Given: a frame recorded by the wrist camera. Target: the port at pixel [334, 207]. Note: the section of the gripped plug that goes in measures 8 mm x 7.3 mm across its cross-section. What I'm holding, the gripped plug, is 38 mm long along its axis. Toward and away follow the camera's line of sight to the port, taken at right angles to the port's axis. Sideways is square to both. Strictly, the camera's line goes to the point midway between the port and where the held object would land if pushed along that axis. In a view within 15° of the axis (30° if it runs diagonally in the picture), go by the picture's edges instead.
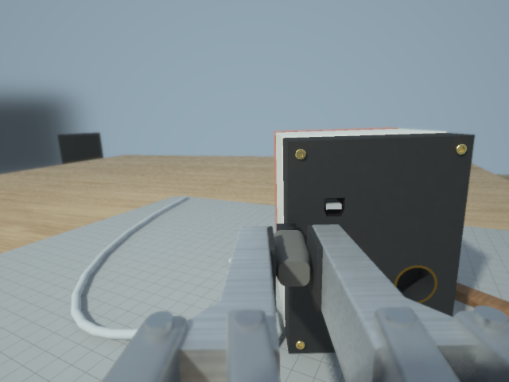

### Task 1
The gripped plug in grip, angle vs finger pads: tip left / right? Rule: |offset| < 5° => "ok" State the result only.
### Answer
ok
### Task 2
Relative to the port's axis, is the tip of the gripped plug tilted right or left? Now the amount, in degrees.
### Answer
1° right
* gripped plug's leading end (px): [285, 231]
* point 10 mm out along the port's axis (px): [340, 214]
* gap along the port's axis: 2.3 mm
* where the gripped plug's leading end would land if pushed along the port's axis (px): [285, 229]
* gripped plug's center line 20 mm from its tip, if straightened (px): [290, 251]
